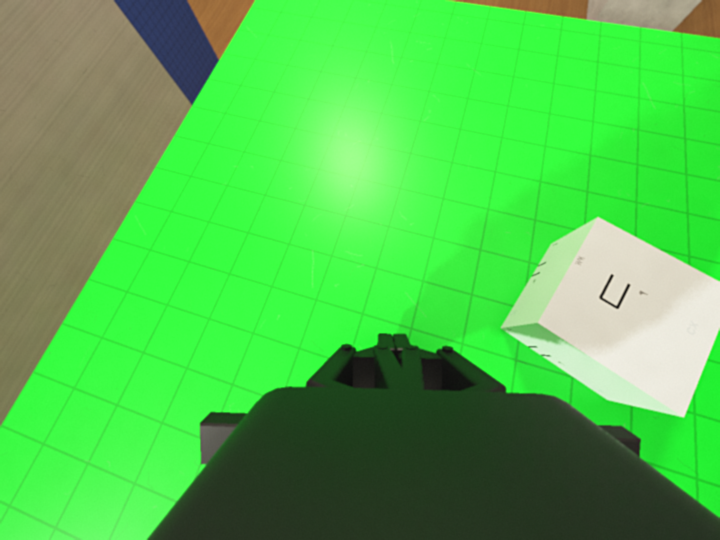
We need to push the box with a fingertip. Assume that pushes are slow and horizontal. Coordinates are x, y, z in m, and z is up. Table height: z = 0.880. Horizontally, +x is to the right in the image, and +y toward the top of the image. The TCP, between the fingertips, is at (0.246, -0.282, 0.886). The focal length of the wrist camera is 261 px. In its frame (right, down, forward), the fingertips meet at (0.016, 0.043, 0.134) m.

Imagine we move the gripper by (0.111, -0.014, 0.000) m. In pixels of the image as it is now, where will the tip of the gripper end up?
(625, 385)

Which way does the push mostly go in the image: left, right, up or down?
right

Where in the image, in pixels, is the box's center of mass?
(602, 311)

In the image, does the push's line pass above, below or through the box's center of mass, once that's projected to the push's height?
Below it

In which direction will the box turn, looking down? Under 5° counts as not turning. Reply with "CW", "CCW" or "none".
CCW
